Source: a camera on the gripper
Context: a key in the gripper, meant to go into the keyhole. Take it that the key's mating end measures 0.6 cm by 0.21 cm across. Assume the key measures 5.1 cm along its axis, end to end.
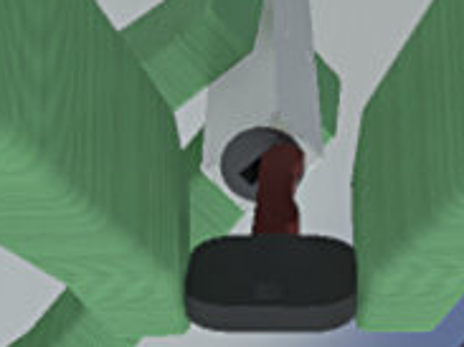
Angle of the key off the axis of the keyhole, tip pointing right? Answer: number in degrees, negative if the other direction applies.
3
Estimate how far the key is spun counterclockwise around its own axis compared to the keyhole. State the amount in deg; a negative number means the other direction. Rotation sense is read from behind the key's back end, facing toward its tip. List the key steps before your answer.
Across its tip, its midline runs from [279, 151] to [292, 151]
Matched to the keyhole, that would run from [280, 155] to [290, 147]
So it's rolled about 41° clockwise
=> -41
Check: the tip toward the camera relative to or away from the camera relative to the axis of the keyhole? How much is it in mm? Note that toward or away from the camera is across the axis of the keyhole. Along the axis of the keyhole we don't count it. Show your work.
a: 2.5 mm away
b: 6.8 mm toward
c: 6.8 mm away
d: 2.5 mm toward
Tip at [285, 151], keyhole at [262, 165]
Gap along the axis ≈ 0.9 mm
Pushed straight in, it lands at [285, 148]
Its miss has a component of 16.3 px toward the camera
Scale that way ≈ 6.41 px/mm
Offset = 16.3 / 6.41 = 2.5 mm
=> d
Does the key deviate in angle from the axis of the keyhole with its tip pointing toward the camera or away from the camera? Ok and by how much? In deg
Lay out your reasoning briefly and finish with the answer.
If it were straight, the key would be seen about 27° from end-on
It's seen about 20° from end-on
Its back end leans 27 - 20 = 7° toward the camera, so its tip points away from the camera
=> away, 7°
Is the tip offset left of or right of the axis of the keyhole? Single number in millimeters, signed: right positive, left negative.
3.2
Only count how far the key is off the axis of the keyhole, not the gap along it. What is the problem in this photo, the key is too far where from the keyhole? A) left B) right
B
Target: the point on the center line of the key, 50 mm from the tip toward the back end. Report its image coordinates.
[268, 317]
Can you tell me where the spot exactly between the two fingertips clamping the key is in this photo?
[271, 253]
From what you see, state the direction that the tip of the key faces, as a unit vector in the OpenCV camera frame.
[0.06, -0.46, 0.88]
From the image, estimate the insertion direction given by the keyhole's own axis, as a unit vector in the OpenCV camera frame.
[0.00, -0.57, 0.82]
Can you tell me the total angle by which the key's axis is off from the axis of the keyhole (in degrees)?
8°
